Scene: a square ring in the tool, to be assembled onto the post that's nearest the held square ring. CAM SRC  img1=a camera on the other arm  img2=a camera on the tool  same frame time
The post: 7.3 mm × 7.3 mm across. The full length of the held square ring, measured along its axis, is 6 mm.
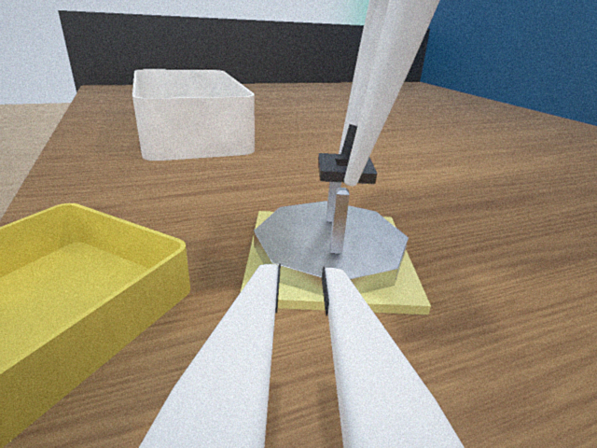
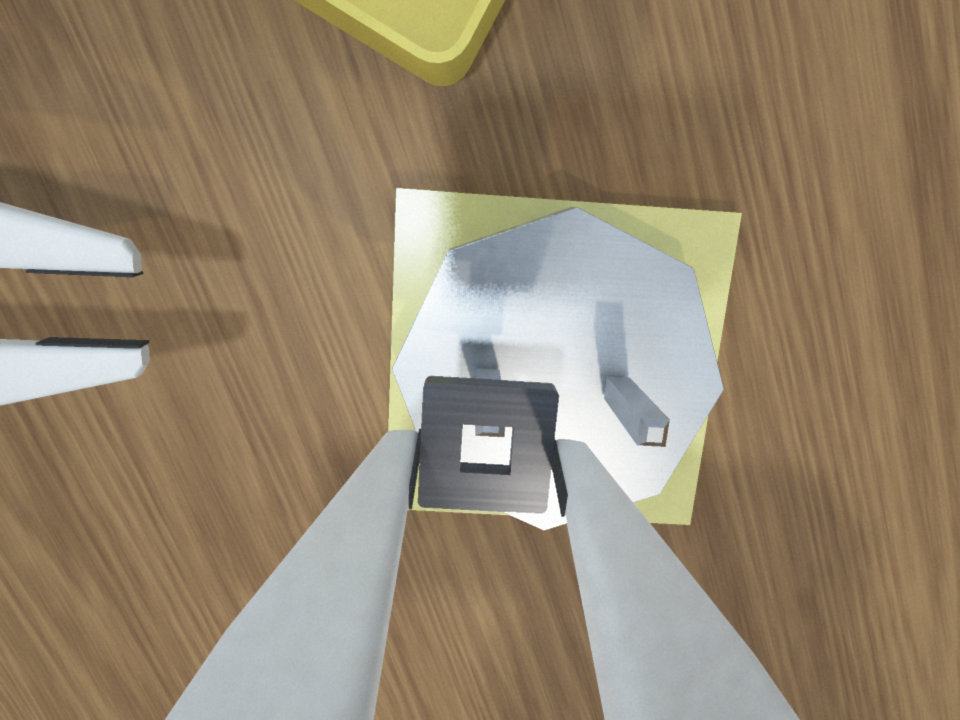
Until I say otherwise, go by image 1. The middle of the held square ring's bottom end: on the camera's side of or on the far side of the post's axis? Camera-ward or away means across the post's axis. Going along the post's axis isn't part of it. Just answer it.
camera's side

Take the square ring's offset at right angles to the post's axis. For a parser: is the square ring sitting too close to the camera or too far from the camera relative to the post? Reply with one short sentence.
It is too close to the camera.

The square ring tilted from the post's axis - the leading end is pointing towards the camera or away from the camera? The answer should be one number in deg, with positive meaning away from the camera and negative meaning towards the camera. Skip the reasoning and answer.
0

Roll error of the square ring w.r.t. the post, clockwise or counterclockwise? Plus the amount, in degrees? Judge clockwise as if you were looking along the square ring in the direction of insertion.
0°

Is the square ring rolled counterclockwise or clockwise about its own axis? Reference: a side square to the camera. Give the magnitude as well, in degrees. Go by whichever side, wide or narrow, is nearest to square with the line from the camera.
8° counterclockwise

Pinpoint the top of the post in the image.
(342, 189)

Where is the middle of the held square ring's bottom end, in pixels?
(345, 172)

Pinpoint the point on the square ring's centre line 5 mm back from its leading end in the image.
(346, 164)

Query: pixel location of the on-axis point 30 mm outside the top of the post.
(348, 136)

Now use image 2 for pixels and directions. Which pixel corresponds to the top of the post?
(491, 425)

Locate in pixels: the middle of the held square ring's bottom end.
(486, 440)

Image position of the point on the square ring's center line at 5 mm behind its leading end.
(486, 448)

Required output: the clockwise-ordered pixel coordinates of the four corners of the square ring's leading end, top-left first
(425, 374), (556, 382), (544, 502), (419, 495)

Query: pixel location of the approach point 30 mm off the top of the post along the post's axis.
(496, 477)

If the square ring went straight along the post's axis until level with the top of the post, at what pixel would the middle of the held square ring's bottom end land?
(485, 425)

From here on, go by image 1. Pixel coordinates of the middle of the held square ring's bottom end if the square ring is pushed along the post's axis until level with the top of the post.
(343, 190)
